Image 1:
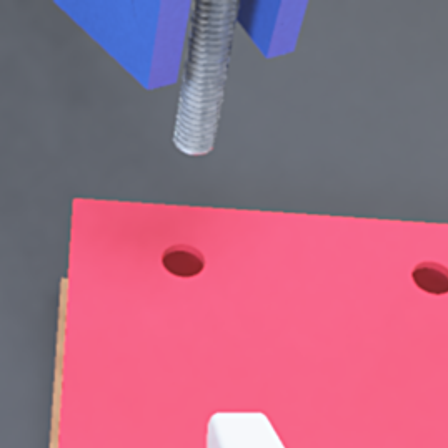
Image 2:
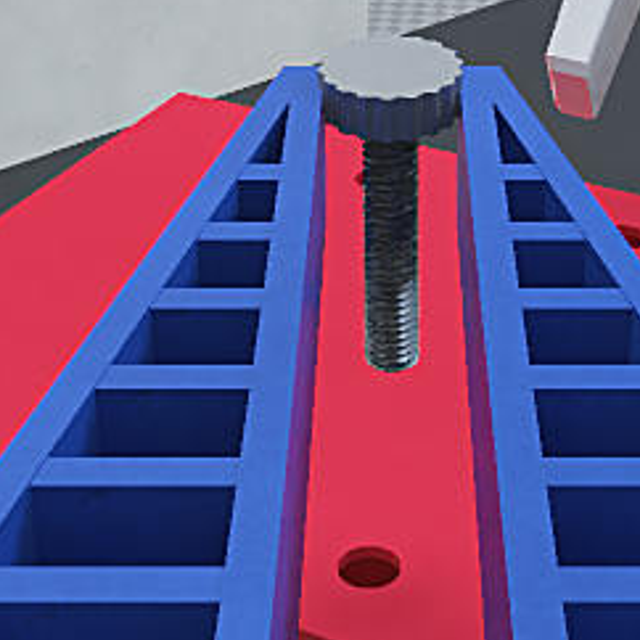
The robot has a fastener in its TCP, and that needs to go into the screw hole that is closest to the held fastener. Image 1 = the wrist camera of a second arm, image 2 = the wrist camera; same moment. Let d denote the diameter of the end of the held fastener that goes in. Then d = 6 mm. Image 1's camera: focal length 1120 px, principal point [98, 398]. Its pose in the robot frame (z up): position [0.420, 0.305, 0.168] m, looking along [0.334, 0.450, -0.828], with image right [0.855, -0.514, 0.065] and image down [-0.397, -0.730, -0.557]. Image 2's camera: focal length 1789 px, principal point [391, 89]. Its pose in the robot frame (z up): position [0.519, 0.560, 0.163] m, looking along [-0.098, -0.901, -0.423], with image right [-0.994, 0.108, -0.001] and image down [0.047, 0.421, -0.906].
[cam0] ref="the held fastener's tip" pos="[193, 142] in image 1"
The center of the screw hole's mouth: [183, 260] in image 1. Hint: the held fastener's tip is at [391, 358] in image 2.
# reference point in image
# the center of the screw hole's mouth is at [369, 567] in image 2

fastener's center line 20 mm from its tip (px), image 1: [212, 24]
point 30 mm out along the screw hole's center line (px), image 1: [210, 124]
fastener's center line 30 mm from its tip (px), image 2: [390, 112]
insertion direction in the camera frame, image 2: [0.00, 0.91, 0.42]
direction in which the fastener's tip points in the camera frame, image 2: [0.00, 0.89, 0.46]
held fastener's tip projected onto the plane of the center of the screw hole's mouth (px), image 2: [391, 563]
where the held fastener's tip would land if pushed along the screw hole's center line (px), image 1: [171, 267]

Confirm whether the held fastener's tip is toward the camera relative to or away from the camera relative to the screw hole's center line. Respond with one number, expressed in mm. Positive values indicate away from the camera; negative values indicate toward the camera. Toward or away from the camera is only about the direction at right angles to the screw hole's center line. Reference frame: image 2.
0.5

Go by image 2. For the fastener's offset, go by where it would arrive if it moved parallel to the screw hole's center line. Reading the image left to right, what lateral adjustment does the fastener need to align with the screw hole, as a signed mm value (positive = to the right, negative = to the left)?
-2.6 mm

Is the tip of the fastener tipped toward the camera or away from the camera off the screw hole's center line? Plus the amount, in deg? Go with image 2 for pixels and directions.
away, 2°
